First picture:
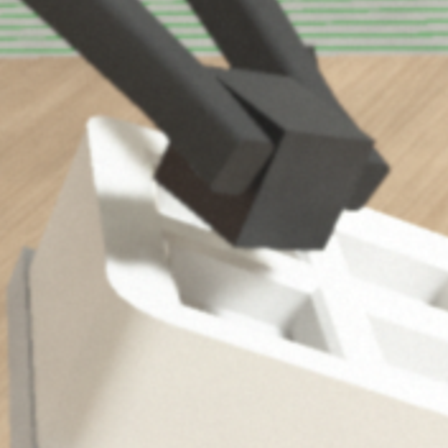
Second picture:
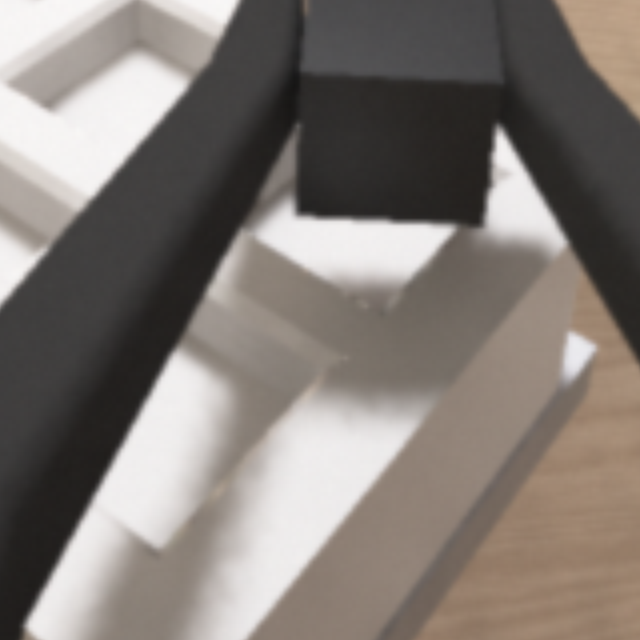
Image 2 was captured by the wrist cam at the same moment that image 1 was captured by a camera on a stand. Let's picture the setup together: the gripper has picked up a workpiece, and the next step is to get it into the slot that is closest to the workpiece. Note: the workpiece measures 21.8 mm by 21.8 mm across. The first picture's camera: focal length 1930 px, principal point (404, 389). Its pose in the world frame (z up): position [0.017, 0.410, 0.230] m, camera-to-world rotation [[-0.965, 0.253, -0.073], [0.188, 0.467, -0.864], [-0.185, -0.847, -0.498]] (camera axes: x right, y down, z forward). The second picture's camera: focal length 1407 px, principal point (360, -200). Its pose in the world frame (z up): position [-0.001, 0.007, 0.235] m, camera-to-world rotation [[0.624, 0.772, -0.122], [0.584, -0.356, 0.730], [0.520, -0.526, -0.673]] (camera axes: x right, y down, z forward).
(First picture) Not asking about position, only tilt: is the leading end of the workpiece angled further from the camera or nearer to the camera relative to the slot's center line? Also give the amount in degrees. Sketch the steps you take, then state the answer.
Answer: If it were straight, the workpiece would be seen about 71° from end-on
It's seen about 71° from end-on
Its rear end leans 71 - 71 = 0°
Answer: 0°

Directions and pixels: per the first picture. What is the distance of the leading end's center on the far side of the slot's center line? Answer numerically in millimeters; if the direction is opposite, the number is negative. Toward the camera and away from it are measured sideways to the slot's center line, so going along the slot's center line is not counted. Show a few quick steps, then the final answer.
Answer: The first picture: leading end at (238, 216), slot at (252, 293)
The second picture: leading end at (389, 156), slot at (354, 185)
Let g be the gap along the axis, d the offset away from the first picture's camera, and s the offset to the right in the first picture
s ≈ -7.2 mm
In the first picture it looks 10.5 mm out along the axis: 0.94 g + 0.35 d = 10.5
In the second picture it looks 4.0 mm across the axis (right is positive): -0.76 d - 0.66 s = 4.0
Solving: g = 10.8 mm, d = 1.0 mm
Answer: +1.0

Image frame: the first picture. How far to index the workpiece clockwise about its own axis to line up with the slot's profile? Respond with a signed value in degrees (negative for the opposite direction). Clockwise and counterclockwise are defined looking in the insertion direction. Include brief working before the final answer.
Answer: Across its leading end, its midline runs from (198, 183) to (280, 250)
Matched to the slot, that would run from (231, 191) to (246, 243)
So it's rolled about 35° anticlockwise
Answer: +35

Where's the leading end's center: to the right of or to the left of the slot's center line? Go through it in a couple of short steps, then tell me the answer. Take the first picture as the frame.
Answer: Leading end at (238, 216), slot at (252, 293)
Gap along the axis ≈ 10.9 mm
Pushed straight in, it lands at (213, 273)
Its miss has a component of 43.6 px to the left
Scale that way ≈ 6.04 px/mm
Offset = 43.6 / 6.04 = 7.2 mm
Answer: left
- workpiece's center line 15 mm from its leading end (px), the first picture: (274, 135)
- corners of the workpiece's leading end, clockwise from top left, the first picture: (151, 179), (243, 187), (324, 252), (233, 248)
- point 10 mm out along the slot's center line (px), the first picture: (276, 241)
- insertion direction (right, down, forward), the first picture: [-0.42, 0.83, 0.36]
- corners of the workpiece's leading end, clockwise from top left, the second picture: (303, 92), (474, 101), (485, 228), (293, 218)
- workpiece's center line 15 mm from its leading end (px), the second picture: (397, 57)
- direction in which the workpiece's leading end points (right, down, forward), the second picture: [-0.05, 0.88, 0.47]
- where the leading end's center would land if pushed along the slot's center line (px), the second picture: (383, 223)

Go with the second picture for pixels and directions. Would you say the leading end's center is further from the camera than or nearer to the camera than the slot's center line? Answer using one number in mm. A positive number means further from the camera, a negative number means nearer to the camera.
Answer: -6.0

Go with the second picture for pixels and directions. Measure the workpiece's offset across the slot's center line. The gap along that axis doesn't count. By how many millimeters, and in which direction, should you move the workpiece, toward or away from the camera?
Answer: 6.0 mm away from the camera
